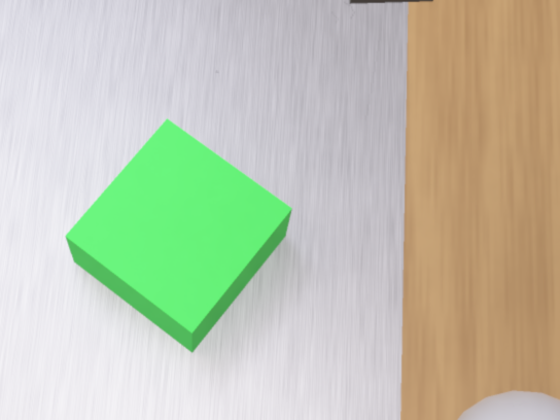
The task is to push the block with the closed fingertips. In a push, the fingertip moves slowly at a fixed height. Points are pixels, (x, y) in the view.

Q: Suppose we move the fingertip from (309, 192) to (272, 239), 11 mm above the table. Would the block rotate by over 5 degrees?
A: Yes
